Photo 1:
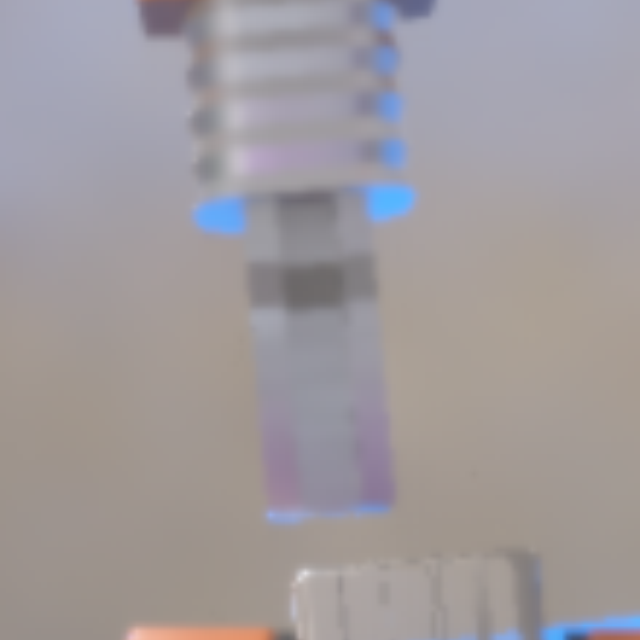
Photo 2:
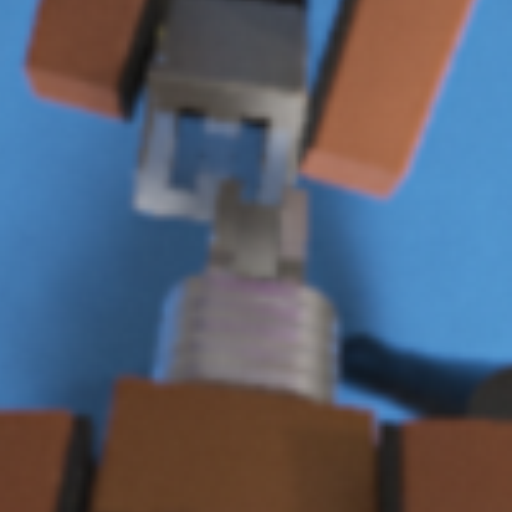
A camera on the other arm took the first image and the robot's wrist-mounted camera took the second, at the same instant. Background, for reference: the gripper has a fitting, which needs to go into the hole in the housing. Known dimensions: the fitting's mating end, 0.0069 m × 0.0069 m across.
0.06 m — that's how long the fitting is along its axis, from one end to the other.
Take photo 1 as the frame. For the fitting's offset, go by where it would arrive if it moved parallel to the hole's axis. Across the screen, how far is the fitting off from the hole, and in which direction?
4 mm to the left
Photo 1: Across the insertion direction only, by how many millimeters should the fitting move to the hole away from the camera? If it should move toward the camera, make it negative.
-4 mm
